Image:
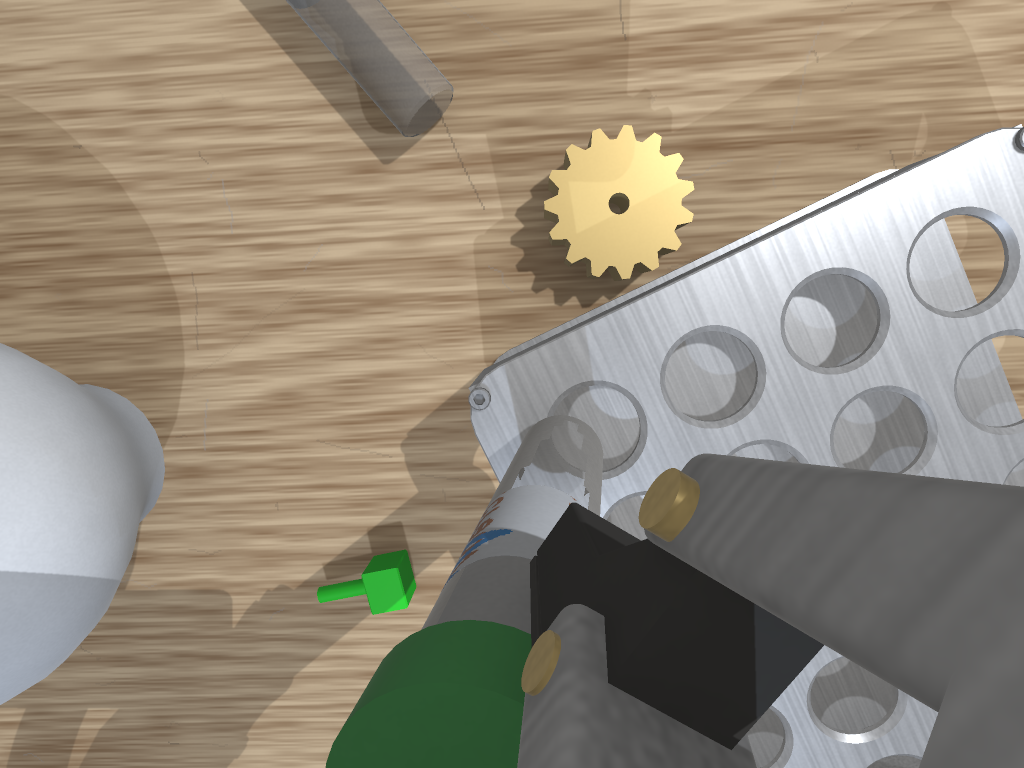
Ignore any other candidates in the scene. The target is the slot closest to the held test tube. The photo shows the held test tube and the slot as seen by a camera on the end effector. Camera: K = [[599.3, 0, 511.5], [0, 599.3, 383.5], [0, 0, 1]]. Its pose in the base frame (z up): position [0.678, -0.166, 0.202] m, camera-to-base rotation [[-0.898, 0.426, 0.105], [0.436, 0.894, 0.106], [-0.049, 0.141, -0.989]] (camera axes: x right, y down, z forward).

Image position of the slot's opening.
(596, 431)
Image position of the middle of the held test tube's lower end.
(562, 454)
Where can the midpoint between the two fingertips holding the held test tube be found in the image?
(510, 659)
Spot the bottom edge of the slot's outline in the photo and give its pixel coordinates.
(595, 474)
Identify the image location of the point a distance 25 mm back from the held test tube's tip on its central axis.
(552, 488)
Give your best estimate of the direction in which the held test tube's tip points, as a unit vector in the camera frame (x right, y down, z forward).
[0.16, -0.18, 0.97]
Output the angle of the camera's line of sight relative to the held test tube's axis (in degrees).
17.7
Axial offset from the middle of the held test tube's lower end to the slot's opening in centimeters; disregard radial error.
Can't tell exactly when looking along the axis: probably 0.00 to 1.00 cm. A look from the side would help.
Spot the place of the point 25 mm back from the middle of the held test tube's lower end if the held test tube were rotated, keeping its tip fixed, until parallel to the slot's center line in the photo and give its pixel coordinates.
(566, 484)
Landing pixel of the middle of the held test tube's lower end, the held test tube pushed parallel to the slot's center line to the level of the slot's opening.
(561, 449)
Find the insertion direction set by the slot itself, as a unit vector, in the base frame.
[0.00, 0.00, -1.00]
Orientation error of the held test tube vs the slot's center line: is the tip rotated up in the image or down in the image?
Up
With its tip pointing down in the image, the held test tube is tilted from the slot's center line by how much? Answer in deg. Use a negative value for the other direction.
-2.4
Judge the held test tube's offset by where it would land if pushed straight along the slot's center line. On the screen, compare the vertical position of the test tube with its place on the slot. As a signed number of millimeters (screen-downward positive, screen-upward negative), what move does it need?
-5.1 mm
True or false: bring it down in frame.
False
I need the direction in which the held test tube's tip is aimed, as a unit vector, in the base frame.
[-0.12, 0.01, -0.99]
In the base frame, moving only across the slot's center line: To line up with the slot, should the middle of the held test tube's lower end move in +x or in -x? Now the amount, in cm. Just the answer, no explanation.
1.02 cm -x
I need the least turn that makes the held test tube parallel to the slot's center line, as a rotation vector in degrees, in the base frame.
[-1, -7, 0]
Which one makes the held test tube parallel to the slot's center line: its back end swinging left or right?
Right
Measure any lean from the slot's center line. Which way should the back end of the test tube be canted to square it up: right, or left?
It should be canted right.
